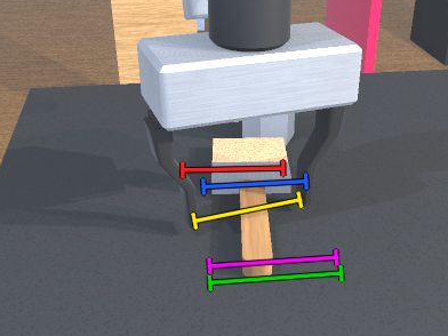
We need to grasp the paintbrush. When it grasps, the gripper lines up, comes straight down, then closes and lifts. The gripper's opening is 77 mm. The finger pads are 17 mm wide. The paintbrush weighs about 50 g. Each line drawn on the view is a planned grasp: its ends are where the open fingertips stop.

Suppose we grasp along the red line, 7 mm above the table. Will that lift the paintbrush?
No.
